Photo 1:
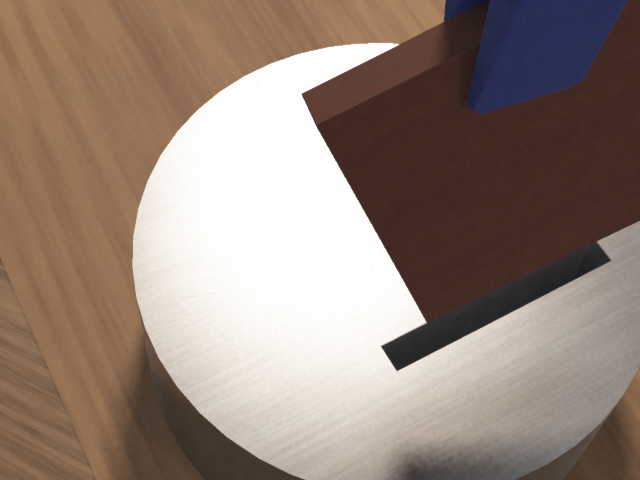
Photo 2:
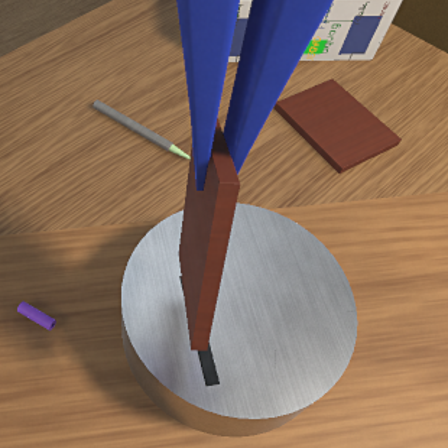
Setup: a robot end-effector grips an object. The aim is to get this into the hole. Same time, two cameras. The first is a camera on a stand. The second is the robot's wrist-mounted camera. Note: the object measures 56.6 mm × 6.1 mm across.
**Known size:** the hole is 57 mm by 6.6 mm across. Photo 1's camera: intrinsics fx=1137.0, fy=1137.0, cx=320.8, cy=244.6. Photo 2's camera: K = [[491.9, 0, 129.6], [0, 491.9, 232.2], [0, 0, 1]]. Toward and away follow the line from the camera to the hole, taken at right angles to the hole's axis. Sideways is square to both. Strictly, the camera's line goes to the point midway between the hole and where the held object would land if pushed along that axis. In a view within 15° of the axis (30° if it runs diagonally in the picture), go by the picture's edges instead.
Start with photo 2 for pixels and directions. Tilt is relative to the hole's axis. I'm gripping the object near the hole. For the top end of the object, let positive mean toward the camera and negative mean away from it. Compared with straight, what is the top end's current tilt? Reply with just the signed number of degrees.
-19
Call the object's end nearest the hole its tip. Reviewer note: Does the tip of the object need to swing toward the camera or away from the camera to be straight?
The tip needs to swing 19° away from the camera.
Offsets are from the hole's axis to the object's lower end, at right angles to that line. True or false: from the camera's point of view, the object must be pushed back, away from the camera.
True
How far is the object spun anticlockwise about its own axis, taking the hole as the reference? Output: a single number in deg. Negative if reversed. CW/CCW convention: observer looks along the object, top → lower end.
-9
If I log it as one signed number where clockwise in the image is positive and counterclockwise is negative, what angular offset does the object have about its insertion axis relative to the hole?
9°
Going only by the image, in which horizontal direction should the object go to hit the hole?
Rightward
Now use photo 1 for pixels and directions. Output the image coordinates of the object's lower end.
(555, 245)
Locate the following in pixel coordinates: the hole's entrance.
(499, 301)
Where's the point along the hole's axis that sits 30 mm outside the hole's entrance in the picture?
(527, 230)
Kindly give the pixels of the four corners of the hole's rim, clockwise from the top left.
(381, 345), (593, 238), (611, 260), (397, 370)
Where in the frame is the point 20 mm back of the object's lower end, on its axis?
(543, 198)
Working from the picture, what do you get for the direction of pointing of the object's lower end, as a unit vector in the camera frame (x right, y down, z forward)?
[0.28, 0.41, 0.87]
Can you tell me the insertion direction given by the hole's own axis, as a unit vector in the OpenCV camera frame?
[-0.05, 0.51, 0.86]
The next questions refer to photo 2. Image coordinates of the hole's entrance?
(198, 326)
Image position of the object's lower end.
(191, 297)
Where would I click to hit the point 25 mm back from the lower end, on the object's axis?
(198, 252)
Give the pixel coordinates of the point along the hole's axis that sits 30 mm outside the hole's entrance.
(206, 301)
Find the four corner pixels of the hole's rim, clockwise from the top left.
(179, 276), (191, 274), (219, 383), (206, 386)
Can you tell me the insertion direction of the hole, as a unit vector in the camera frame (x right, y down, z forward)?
[0.00, 0.54, 0.84]
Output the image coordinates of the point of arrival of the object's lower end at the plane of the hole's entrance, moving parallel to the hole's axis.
(183, 328)
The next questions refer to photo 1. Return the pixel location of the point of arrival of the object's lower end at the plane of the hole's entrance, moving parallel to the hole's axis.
(517, 329)
